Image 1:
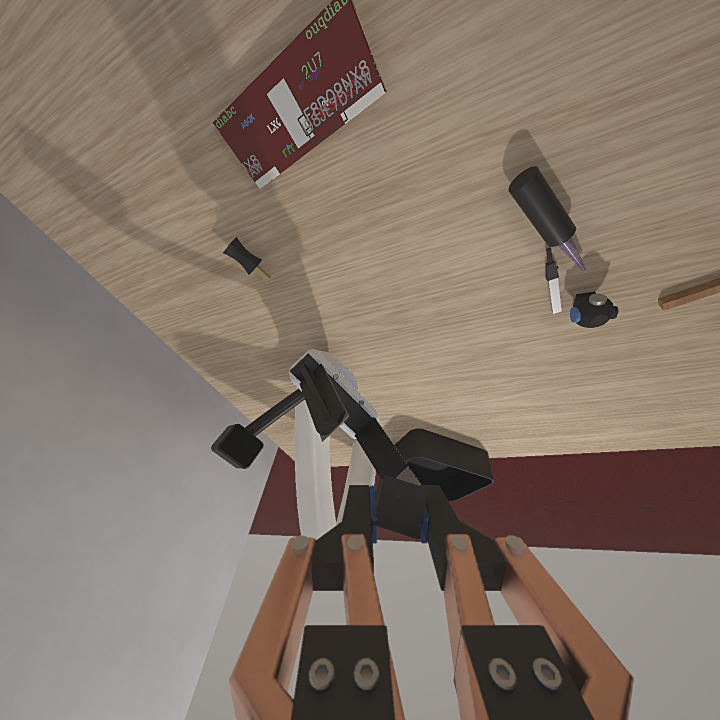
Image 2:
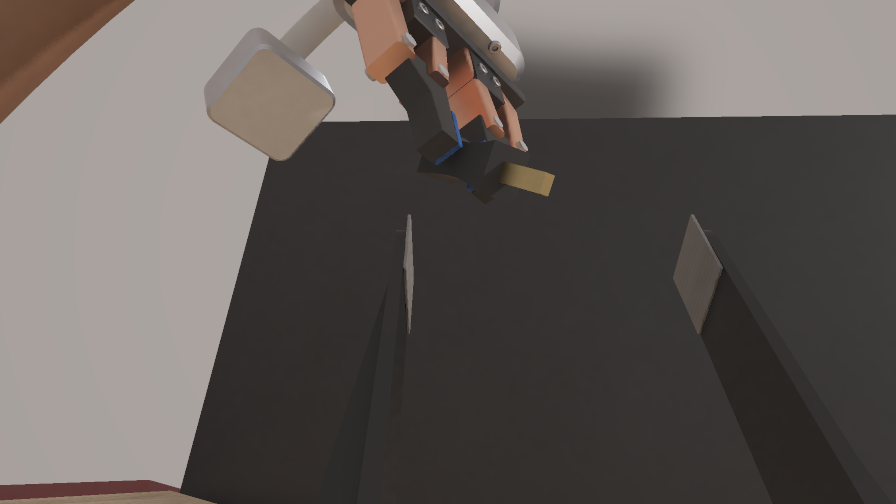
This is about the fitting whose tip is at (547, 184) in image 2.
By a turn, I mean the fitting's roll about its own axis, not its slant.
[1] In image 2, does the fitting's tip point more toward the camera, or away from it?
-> toward
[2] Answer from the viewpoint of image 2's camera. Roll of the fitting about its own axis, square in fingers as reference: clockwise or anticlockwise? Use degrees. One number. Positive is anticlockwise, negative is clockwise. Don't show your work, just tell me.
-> 16
